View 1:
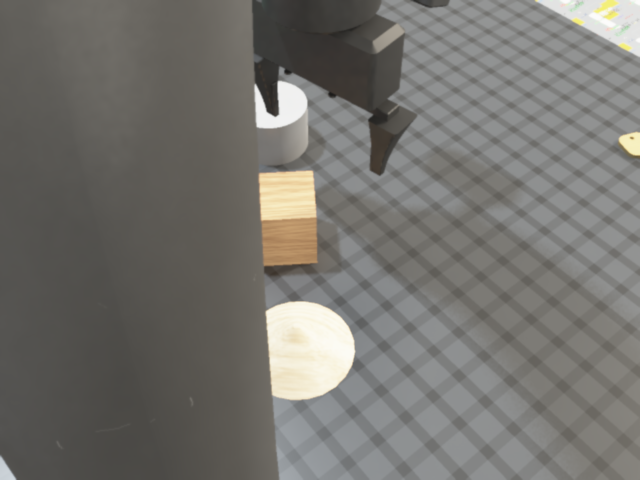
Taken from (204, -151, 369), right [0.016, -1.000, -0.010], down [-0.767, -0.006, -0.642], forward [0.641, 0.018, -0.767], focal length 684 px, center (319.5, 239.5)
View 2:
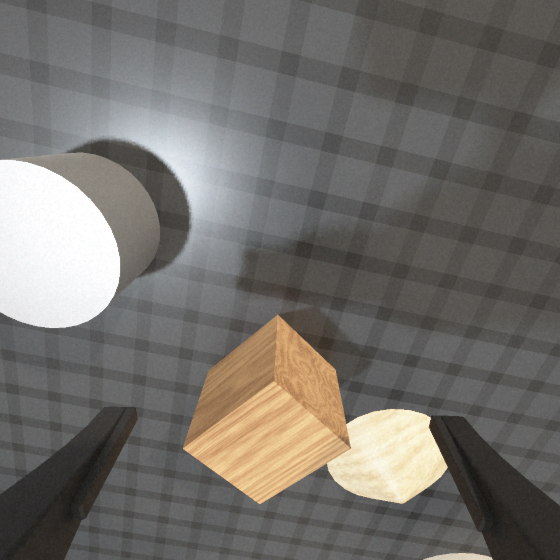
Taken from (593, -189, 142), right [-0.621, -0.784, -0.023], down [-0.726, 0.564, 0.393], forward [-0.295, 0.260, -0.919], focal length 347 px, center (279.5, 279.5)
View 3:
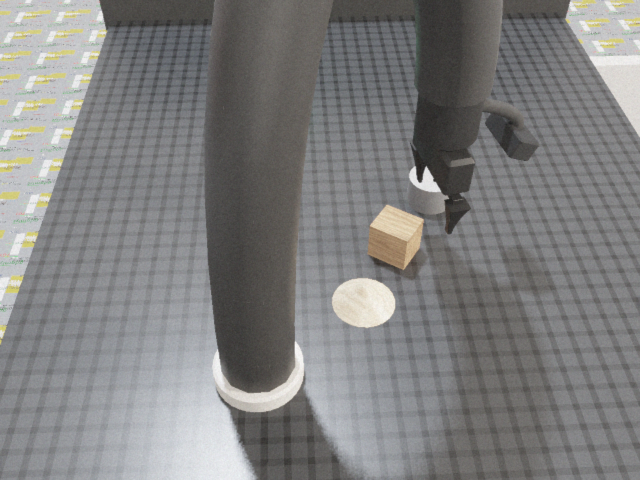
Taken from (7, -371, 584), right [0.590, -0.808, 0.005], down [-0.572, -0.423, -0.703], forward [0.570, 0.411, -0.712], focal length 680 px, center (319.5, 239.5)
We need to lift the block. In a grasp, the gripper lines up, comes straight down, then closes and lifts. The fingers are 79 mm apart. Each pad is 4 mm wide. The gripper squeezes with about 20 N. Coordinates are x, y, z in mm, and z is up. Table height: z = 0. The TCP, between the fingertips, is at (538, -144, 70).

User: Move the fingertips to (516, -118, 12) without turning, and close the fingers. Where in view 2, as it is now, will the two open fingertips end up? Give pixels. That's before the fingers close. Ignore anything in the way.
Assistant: (185, 375) and (356, 380)

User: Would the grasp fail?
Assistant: No
